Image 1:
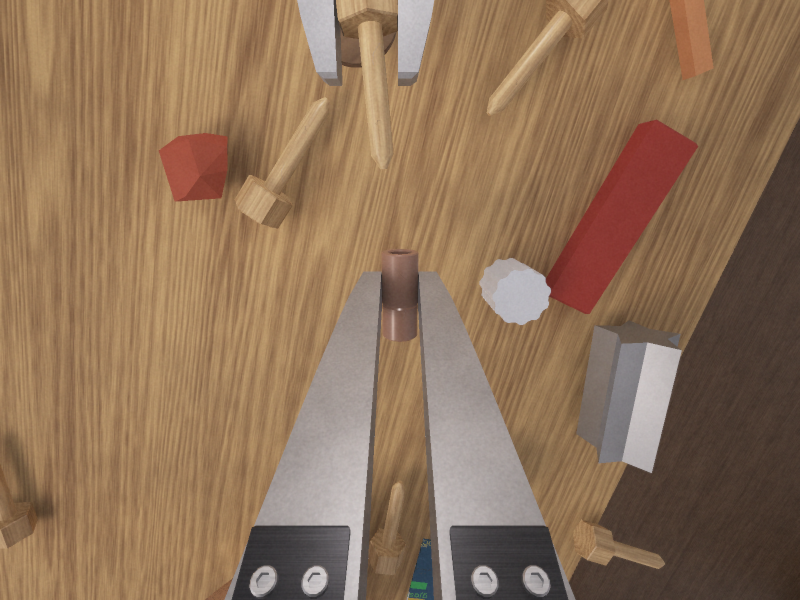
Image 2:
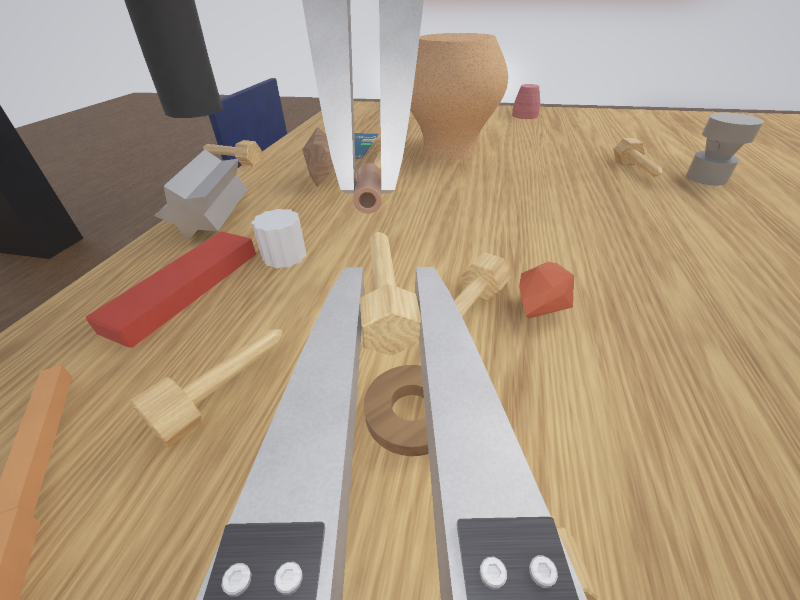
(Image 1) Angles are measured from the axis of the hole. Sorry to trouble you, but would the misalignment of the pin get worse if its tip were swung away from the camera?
No
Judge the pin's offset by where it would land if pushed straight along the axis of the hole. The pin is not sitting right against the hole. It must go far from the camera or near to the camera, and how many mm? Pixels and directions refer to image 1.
Near to the camera, by 2.2 mm.
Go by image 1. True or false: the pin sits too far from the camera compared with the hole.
True
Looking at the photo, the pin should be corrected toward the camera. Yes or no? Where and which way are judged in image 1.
Yes
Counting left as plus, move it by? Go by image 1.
-5.4 mm
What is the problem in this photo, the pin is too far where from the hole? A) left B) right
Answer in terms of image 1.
A
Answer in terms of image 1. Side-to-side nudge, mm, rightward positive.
5.4 mm
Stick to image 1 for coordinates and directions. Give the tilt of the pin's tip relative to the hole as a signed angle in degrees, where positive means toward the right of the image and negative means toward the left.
+5°
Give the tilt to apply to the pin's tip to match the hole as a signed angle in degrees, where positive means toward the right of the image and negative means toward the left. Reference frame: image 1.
-5°
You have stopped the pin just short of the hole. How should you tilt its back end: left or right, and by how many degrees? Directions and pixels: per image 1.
Right, 5°
